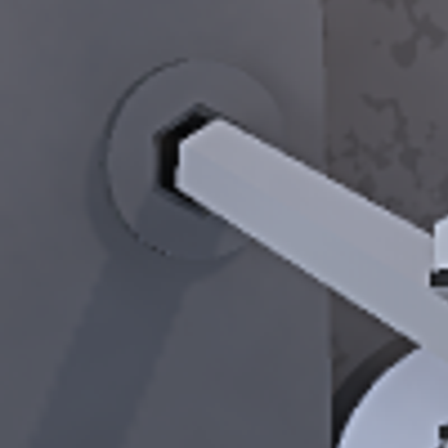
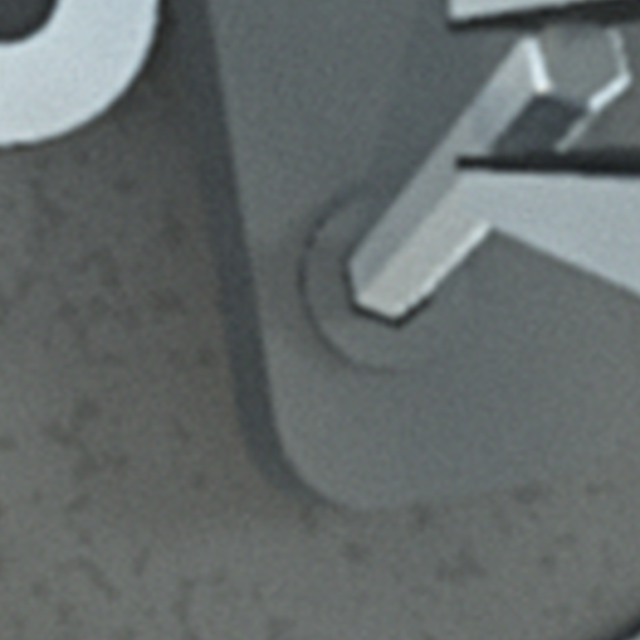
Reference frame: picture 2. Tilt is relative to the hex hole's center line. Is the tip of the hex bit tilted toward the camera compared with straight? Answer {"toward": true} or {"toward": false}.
{"toward": false}

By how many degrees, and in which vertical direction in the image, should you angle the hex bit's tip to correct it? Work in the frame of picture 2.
13° up

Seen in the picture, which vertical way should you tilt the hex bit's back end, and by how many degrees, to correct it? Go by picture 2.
Down, 13°

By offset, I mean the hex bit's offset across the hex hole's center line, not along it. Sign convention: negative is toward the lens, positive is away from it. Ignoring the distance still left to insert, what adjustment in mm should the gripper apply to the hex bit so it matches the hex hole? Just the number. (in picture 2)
0.7
